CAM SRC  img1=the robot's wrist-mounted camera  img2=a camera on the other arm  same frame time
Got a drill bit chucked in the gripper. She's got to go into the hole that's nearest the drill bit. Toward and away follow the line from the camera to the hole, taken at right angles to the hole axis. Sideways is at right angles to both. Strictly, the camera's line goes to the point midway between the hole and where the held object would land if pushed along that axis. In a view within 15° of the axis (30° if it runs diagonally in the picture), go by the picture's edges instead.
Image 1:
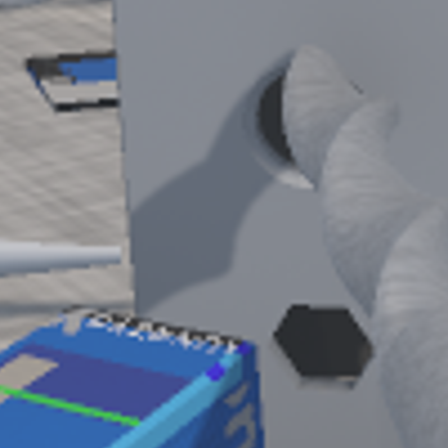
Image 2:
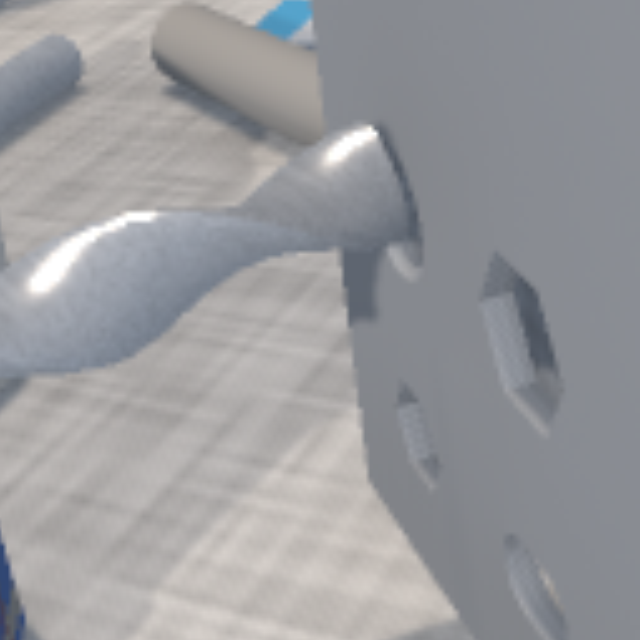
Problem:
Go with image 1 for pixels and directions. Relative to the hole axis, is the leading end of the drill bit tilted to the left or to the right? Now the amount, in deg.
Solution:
Left, 15°
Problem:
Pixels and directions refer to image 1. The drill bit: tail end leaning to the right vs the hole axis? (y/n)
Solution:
Yes
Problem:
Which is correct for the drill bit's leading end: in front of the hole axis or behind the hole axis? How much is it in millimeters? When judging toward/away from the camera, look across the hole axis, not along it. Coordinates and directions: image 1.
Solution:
In front, 5.2 mm
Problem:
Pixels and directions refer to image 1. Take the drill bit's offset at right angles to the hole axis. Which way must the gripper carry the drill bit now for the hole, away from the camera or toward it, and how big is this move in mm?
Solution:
Away from the camera, 5.2 mm.
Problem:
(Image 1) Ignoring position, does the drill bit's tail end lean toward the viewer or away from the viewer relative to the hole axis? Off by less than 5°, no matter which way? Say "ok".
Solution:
Toward
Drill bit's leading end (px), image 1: [328, 92]
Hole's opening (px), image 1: [308, 126]
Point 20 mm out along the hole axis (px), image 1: [269, 192]
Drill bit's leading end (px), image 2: [382, 180]
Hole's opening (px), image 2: [394, 208]
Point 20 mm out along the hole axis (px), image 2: [188, 259]
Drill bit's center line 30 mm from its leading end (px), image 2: [91, 297]
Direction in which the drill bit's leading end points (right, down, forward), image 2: [0.77, -0.29, 0.57]
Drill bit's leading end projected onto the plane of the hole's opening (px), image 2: [399, 176]
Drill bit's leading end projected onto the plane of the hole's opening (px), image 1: [331, 87]
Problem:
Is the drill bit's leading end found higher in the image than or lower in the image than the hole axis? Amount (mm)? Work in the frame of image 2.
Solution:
Higher, 2.8 mm
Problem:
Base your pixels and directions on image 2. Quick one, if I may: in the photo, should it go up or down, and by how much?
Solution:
Down, 2.8 mm
